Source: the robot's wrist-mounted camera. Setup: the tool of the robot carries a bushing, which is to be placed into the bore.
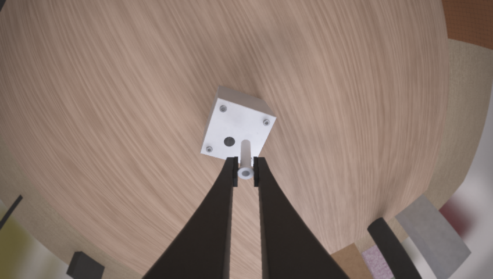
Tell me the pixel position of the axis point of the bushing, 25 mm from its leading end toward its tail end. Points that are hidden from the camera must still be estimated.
(245, 170)
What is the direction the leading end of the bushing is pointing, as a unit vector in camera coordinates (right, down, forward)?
[0.00, -0.51, 0.86]
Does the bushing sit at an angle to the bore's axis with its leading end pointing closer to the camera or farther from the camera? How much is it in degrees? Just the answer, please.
closer, 4 degrees
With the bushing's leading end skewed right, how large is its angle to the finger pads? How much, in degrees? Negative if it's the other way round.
0
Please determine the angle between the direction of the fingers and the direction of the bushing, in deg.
0 degrees
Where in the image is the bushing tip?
(245, 143)
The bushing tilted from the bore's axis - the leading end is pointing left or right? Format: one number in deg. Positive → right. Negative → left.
+7
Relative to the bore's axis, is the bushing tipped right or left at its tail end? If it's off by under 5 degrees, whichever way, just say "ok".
left
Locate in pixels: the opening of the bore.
(229, 141)
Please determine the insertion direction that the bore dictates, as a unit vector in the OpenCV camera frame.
[-0.12, -0.44, 0.89]
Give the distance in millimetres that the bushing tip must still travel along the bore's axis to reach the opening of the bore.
10.8 mm
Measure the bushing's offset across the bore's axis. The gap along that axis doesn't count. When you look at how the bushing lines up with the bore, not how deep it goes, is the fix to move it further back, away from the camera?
Yes
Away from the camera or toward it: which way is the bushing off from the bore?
toward
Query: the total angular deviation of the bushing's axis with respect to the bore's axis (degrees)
8 degrees
